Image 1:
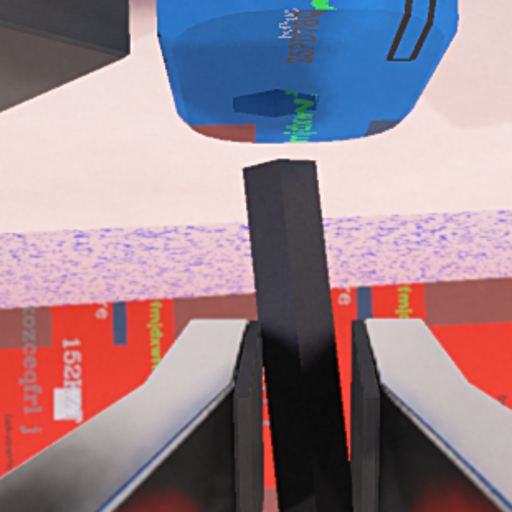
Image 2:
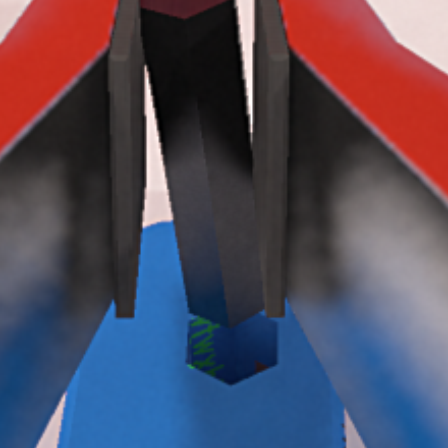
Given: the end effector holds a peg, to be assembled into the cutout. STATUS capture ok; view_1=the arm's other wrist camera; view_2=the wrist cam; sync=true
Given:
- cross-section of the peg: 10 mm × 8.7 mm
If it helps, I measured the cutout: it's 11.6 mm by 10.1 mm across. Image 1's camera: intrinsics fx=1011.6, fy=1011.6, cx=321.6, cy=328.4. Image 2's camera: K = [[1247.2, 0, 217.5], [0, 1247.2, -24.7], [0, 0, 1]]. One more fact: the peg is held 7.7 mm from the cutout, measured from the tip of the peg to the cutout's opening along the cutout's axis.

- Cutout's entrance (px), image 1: [275, 104]
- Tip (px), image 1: [279, 169]
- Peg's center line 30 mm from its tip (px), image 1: [307, 421]
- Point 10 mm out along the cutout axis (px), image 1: [278, 187]
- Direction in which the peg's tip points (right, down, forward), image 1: [-0.11, -0.99, 0.08]
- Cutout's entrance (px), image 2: [232, 342]
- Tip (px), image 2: [228, 291]
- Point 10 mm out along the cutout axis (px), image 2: [230, 281]
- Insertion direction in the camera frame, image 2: [0.03, 0.82, 0.57]
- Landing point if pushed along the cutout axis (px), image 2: [230, 338]
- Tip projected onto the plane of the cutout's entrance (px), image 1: [277, 105]

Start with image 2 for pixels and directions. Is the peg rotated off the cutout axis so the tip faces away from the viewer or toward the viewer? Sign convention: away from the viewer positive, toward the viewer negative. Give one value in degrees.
1

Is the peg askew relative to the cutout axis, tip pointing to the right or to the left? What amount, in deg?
Right, 4 degrees

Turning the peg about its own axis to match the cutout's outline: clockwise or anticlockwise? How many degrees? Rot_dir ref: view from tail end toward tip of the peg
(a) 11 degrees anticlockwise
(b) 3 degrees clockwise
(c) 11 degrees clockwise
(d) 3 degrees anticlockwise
b

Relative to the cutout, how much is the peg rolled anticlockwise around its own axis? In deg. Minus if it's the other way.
3

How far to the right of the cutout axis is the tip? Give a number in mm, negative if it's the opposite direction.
-0.2
